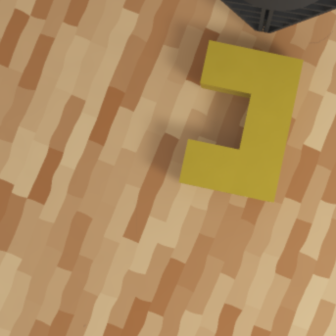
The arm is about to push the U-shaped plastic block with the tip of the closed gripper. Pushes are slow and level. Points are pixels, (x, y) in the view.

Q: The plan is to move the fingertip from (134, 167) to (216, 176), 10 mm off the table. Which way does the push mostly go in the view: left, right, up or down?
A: right

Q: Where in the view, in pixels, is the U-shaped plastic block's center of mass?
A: (246, 123)

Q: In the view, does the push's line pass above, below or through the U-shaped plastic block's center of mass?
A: Below it

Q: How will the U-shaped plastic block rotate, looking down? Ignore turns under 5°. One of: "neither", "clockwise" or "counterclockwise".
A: counterclockwise
